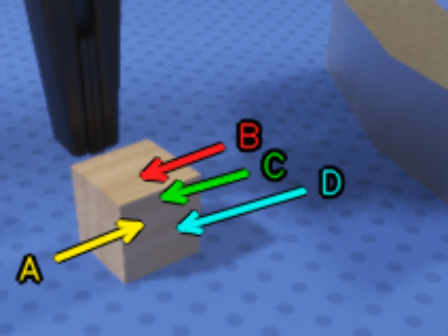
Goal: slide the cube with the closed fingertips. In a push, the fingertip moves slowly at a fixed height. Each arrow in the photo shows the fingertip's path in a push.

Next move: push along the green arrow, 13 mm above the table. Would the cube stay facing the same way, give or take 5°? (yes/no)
yes

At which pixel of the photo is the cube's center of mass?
[136, 209]

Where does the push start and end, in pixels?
From [245, 173] to [165, 196]
